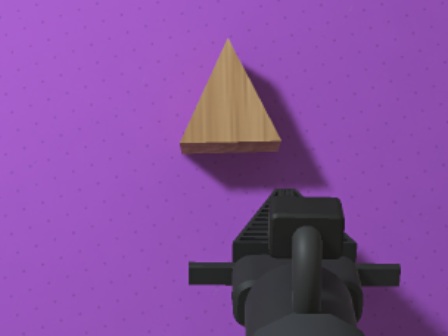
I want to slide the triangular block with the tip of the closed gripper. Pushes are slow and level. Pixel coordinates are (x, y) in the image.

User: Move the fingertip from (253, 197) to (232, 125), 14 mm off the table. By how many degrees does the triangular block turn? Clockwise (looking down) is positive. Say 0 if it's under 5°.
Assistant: 0
